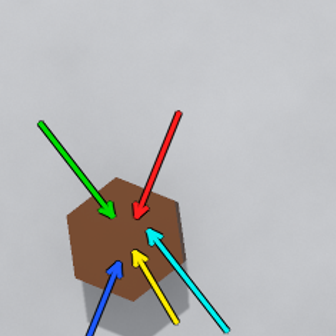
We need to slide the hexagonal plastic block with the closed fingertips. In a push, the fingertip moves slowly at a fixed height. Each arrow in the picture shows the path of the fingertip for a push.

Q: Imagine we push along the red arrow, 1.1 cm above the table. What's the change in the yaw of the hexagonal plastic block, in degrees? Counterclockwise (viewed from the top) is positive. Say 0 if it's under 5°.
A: 0
